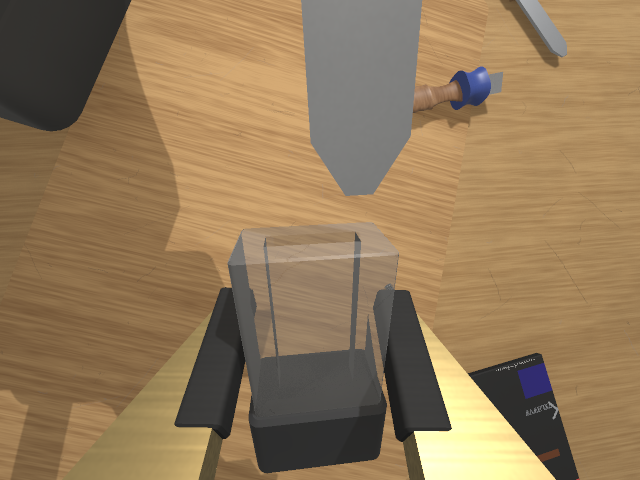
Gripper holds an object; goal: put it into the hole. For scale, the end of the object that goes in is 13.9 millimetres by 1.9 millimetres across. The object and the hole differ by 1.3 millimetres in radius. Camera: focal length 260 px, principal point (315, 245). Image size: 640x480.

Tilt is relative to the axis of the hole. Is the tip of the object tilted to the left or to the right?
The tip is tilted to the right.

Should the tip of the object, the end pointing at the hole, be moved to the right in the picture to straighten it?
No

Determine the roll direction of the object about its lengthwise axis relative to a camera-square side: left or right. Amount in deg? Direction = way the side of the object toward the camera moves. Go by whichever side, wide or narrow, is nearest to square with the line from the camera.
Right, 8°

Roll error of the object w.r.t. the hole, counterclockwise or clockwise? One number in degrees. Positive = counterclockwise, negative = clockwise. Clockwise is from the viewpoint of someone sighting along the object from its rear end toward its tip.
-6

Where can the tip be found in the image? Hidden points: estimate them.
(358, 194)

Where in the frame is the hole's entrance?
(311, 238)

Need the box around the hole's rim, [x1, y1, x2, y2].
[263, 231, 361, 246]

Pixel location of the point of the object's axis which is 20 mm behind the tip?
(360, 34)

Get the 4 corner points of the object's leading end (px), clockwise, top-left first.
(345, 194), (372, 192), (373, 194), (345, 196)

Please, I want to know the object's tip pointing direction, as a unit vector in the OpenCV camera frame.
[0.06, 0.90, 0.43]

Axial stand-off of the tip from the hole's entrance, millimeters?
8.2 mm

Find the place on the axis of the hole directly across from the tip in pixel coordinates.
(310, 192)

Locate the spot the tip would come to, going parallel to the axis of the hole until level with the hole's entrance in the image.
(356, 242)
